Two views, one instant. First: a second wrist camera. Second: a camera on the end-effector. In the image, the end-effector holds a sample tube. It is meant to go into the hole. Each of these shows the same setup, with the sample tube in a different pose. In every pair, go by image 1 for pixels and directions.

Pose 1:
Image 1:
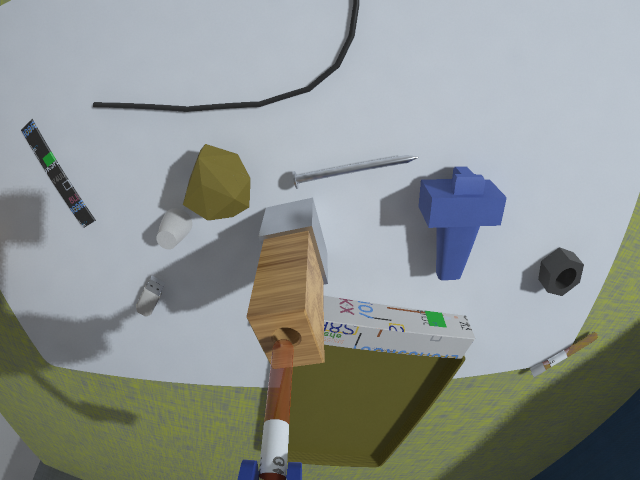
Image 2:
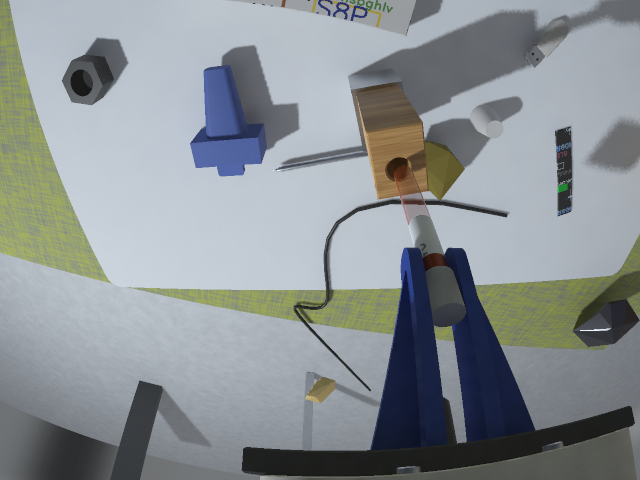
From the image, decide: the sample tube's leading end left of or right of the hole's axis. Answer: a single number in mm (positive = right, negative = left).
-0.8

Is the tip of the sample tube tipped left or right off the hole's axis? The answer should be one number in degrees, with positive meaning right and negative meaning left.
0

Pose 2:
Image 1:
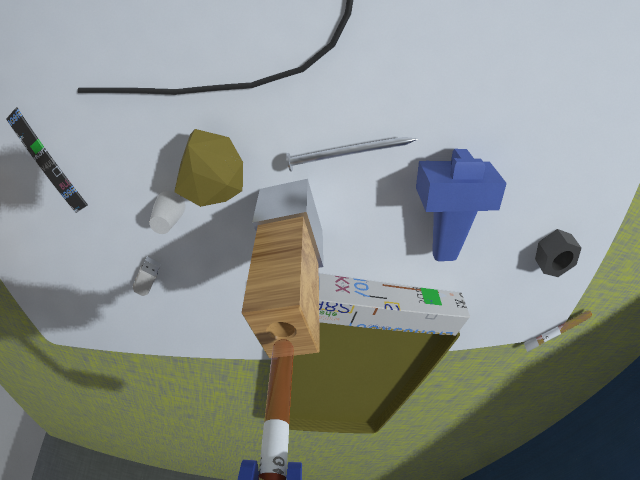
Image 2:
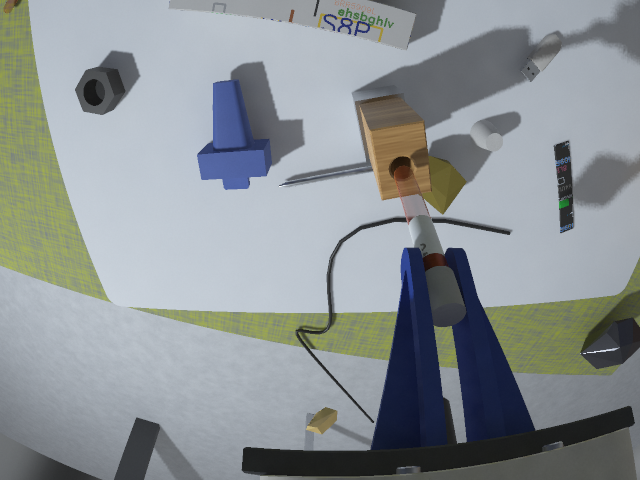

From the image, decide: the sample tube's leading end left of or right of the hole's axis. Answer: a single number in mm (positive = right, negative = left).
1.4

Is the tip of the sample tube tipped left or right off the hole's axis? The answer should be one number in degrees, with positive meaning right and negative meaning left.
1

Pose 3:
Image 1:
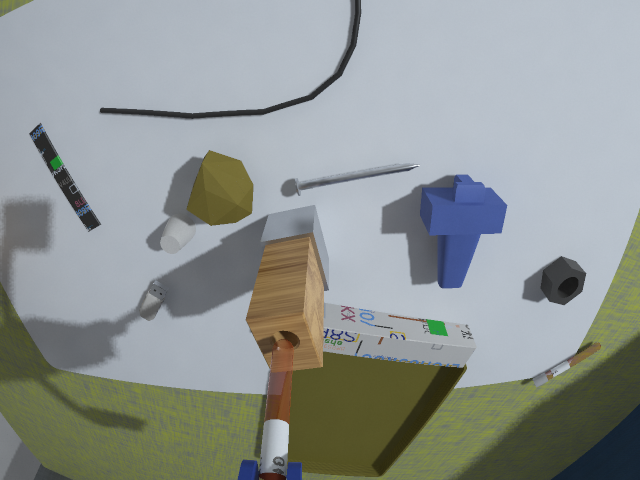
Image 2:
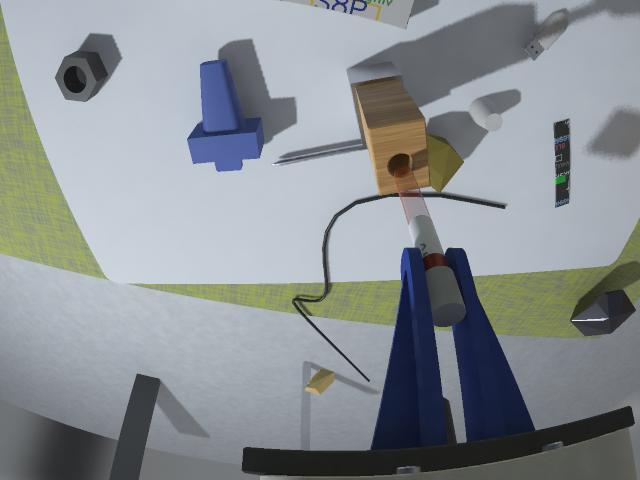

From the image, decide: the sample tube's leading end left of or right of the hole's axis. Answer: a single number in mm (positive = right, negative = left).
-0.3

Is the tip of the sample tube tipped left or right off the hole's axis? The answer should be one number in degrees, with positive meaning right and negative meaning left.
-1

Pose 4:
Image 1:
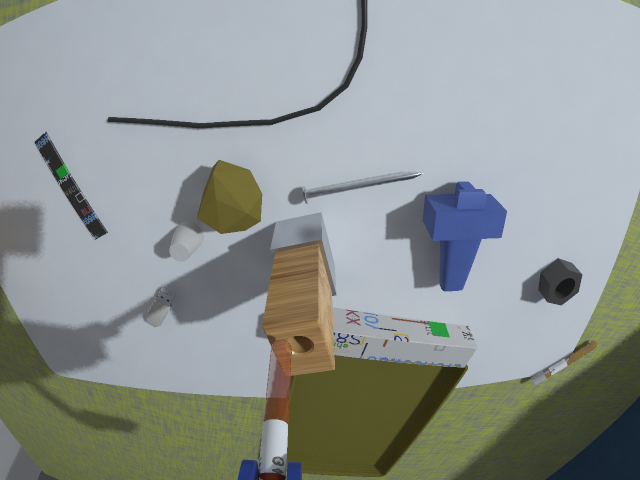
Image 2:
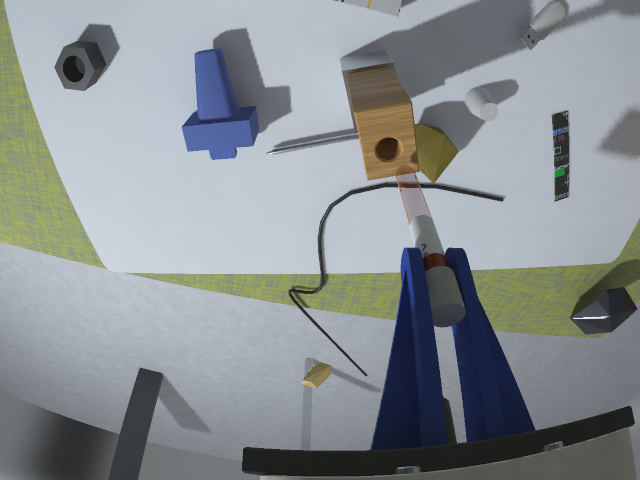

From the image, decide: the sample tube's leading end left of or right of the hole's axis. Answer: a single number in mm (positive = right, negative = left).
-7.6

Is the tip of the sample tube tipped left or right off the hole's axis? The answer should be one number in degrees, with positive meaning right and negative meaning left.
-1
